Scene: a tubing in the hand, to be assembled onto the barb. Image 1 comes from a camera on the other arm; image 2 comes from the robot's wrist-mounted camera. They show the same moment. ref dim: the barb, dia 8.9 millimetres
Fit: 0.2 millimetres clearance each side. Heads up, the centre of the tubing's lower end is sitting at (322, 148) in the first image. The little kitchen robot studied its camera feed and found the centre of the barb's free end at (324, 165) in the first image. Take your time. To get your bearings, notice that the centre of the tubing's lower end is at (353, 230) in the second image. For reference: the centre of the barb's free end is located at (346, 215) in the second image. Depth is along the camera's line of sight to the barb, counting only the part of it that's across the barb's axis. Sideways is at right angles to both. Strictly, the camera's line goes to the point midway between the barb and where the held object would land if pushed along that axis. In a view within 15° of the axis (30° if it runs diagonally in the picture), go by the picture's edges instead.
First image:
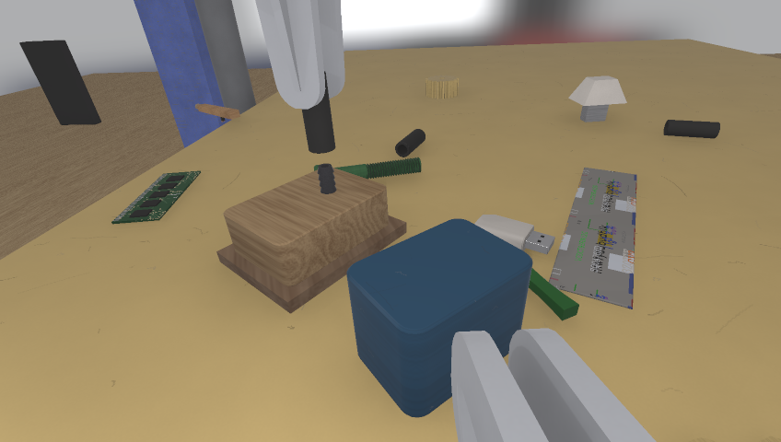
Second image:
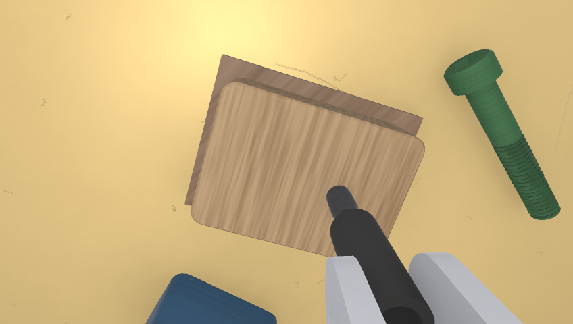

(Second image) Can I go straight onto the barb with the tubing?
Yes. It's lined up and straight, so guide it straight on.
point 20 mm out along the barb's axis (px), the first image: (319, 128)
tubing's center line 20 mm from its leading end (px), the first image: (316, 109)
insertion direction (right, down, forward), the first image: [0.05, 0.86, 0.51]
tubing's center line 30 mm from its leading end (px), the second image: (386, 301)
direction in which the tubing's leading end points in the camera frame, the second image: [-0.04, -0.28, 0.96]
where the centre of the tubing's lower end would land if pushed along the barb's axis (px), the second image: (346, 215)
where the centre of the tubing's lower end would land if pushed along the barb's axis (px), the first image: (324, 165)
